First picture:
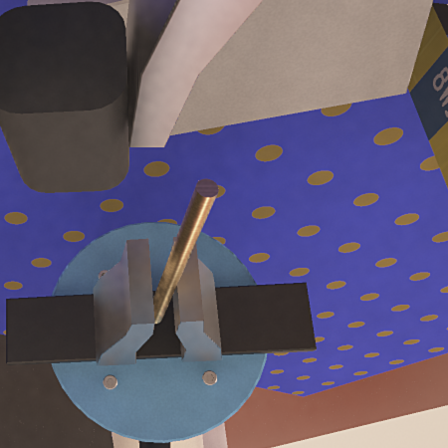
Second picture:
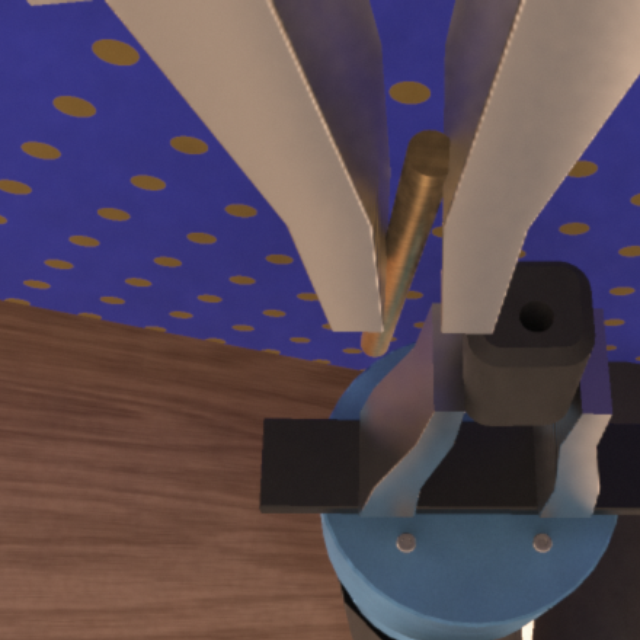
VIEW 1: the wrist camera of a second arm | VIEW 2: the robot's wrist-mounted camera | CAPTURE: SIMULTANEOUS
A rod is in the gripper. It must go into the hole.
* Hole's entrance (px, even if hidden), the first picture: (71, 160)
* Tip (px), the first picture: (207, 188)
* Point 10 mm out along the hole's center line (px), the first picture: (76, 183)
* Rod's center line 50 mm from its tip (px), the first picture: (161, 298)
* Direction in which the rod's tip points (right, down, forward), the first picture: [0.06, -0.50, -0.86]
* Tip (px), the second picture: (374, 343)
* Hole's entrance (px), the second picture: (536, 316)
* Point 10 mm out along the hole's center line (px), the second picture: (544, 285)
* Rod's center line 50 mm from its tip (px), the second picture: (415, 208)
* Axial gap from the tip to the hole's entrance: 2.7 mm
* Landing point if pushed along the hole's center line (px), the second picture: (375, 350)
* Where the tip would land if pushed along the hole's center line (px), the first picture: (208, 181)
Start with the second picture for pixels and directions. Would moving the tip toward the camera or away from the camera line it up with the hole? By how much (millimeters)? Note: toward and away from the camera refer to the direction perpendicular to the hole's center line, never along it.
Away, 7.5 mm
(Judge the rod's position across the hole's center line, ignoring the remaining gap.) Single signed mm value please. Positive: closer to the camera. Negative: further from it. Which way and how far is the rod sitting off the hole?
7.5
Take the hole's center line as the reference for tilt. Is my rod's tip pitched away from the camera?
Yes.
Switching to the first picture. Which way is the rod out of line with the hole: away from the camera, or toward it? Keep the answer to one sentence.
It is out of line toward the camera.
